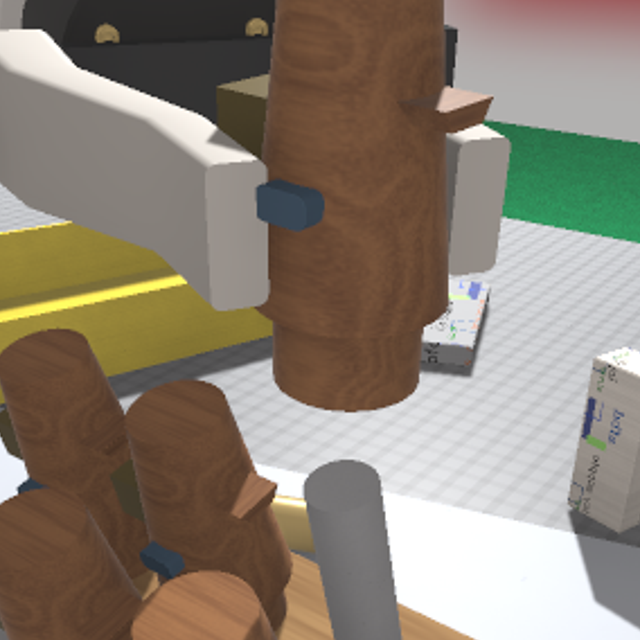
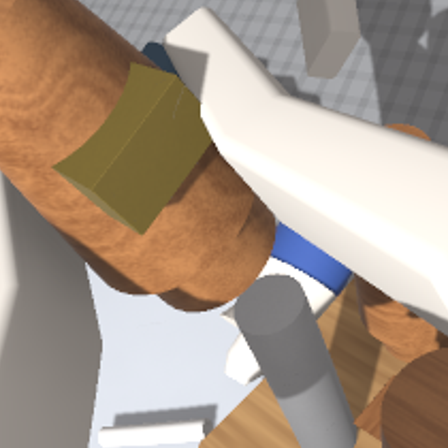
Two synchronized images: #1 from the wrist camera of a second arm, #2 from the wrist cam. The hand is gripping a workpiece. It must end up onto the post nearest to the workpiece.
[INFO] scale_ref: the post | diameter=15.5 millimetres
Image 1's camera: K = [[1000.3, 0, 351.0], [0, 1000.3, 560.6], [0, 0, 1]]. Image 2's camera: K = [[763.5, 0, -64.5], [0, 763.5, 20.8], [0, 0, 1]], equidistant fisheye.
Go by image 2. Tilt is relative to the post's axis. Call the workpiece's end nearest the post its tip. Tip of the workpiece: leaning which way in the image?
Right
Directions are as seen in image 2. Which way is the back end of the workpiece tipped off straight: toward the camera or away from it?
The back end is tipped toward the camera.
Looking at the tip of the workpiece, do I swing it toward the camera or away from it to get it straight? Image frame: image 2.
Toward
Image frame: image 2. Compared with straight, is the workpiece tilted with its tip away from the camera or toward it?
It's tilted with its tip away from the camera.
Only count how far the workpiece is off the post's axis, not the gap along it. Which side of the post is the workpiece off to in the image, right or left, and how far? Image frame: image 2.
Left, 4.8 mm
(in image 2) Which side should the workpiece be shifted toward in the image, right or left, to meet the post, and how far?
Right, 4.8 mm
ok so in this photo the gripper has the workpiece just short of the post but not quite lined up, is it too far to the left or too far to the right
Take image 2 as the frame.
too far to the left
